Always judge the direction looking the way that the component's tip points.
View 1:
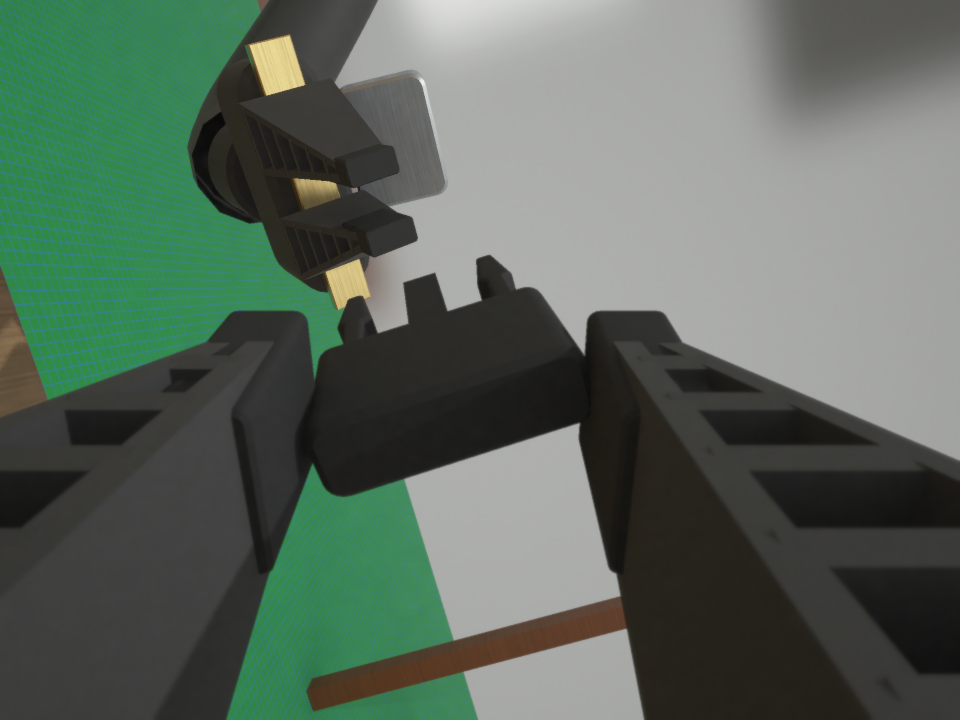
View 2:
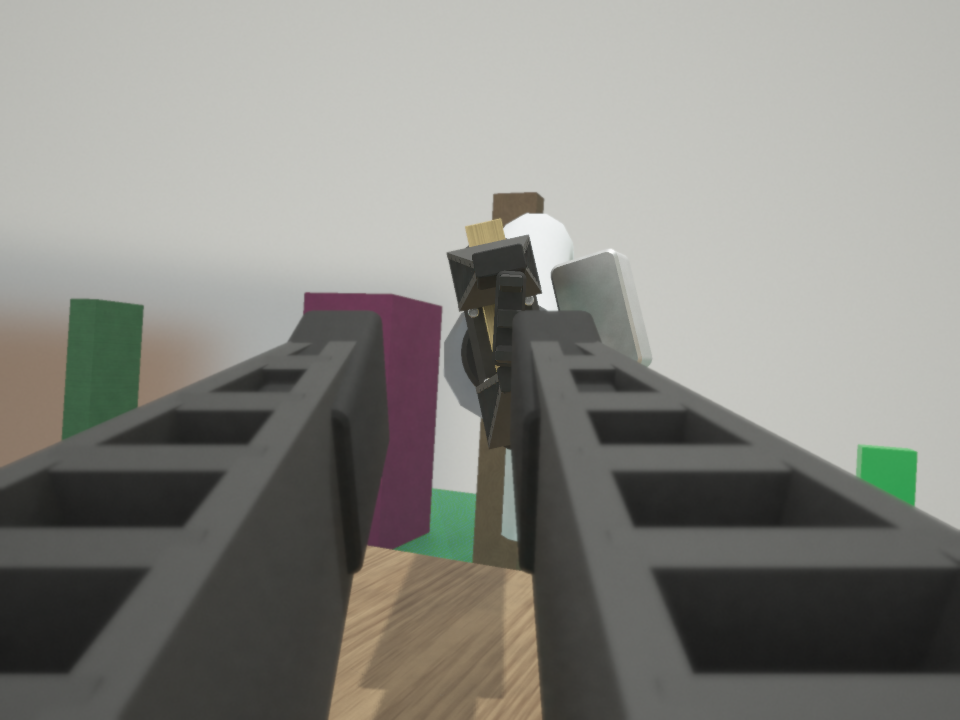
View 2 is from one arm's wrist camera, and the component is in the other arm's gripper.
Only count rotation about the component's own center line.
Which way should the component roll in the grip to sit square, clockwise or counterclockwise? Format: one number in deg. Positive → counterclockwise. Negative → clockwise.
-16
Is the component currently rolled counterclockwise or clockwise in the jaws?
Counterclockwise
